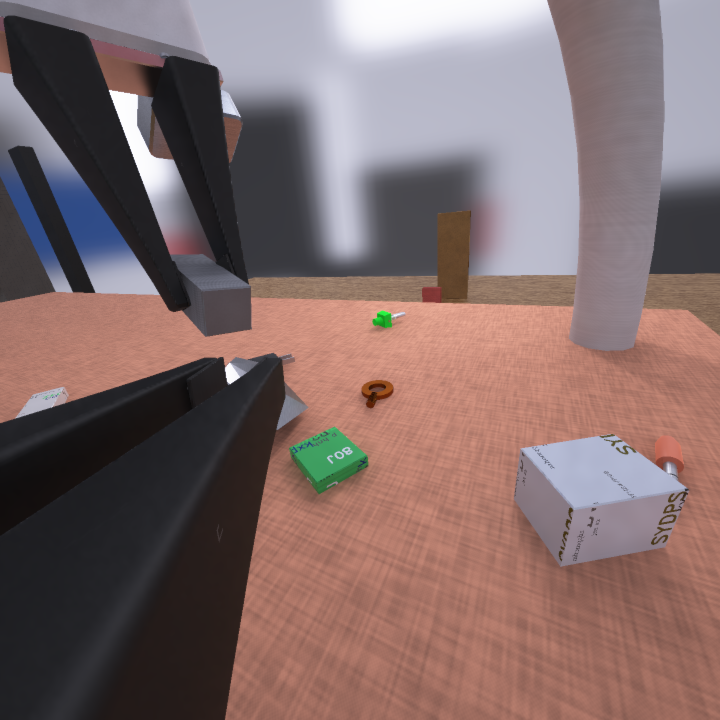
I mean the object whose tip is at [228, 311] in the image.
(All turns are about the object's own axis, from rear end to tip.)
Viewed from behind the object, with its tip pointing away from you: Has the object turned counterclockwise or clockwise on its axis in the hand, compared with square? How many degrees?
counterclockwise, 5°

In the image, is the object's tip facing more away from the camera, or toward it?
toward

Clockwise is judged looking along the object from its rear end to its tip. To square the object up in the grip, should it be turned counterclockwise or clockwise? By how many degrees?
clockwise, 5°
